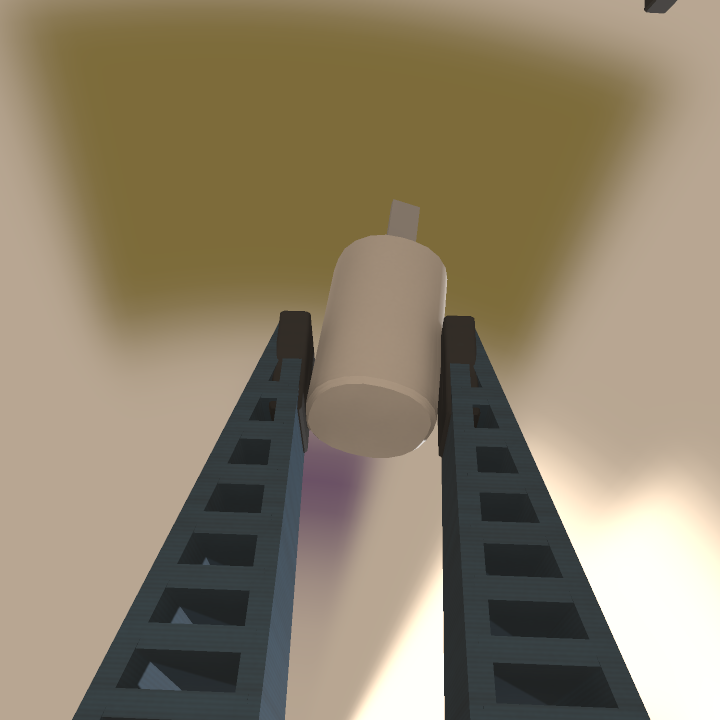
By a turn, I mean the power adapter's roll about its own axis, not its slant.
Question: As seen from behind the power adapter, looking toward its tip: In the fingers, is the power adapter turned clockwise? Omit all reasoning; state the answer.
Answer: yes
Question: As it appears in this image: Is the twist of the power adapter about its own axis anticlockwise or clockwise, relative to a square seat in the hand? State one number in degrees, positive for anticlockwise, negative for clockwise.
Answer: -16
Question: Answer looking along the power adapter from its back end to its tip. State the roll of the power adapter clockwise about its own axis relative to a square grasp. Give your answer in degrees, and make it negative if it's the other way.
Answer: 16
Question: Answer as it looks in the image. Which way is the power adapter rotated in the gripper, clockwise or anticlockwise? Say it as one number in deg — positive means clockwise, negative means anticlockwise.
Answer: 16
